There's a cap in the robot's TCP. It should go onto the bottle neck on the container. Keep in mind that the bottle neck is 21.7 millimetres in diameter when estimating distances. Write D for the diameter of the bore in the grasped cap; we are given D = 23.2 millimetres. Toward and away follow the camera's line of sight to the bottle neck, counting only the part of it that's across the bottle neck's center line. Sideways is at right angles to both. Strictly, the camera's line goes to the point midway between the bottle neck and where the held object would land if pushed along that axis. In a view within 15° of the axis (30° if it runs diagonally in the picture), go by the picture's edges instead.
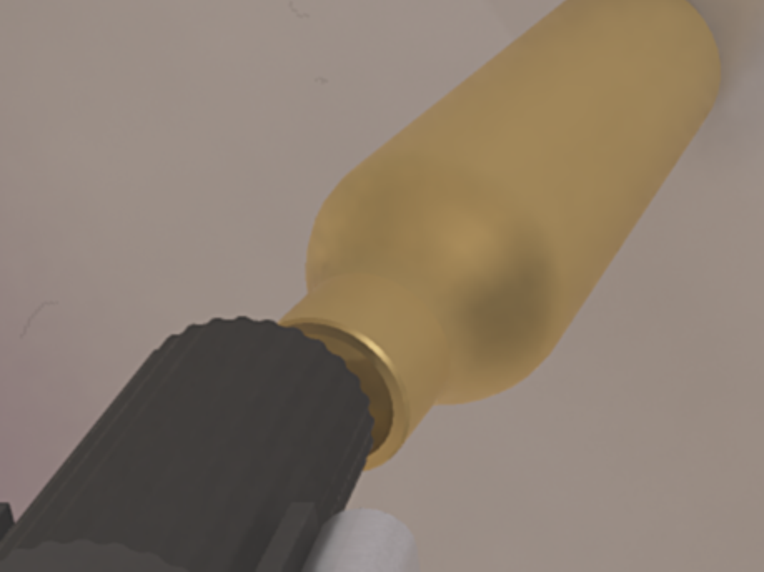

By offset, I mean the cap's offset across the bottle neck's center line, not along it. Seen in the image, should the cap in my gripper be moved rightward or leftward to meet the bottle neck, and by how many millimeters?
Rightward, 4.5 mm

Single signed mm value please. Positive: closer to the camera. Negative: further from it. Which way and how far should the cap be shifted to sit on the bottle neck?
-1.5

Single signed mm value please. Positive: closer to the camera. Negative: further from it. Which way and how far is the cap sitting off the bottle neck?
1.5

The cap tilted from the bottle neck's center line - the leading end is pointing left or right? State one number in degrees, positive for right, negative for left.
-10

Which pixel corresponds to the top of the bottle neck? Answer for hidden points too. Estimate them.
[325, 398]

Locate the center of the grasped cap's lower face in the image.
[255, 417]

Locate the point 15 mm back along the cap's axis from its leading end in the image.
[193, 516]

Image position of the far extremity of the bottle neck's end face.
[280, 445]

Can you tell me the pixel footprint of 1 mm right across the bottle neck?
8.2

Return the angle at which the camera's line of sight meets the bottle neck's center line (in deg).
46

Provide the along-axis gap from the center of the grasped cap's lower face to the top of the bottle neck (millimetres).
10.0

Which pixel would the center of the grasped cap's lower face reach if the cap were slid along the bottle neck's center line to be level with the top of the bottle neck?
[304, 366]

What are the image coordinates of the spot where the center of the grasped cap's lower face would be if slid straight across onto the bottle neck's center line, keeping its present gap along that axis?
[277, 451]

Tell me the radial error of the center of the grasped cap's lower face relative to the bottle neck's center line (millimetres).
4.7
